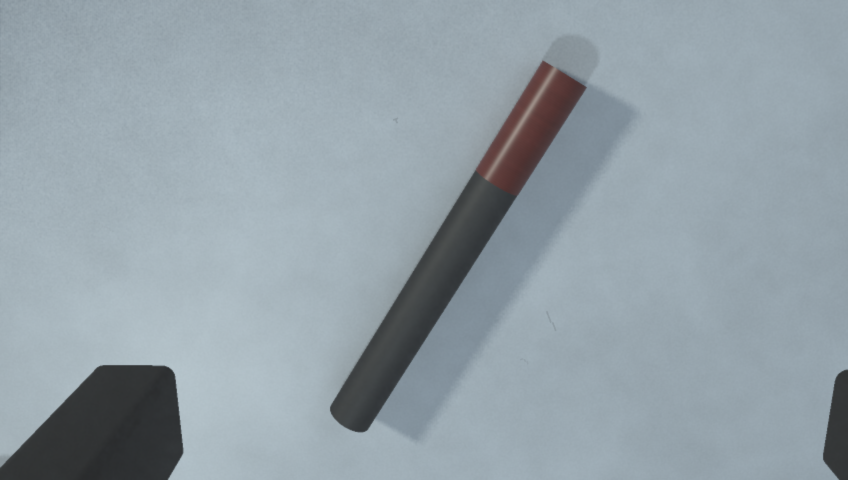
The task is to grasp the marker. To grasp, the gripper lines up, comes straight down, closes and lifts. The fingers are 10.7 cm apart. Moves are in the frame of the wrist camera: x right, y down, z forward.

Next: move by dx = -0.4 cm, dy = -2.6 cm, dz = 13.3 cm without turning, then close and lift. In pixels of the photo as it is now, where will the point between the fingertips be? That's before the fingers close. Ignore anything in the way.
[448, 247]

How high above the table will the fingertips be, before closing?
0.5 cm

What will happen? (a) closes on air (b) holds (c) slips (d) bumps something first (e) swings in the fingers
b

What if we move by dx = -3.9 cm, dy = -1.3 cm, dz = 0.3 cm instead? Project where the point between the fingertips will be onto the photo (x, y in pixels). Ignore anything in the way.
[270, 331]

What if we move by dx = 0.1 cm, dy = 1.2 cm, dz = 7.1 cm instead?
[476, 398]

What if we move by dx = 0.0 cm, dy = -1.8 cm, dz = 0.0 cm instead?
[499, 301]
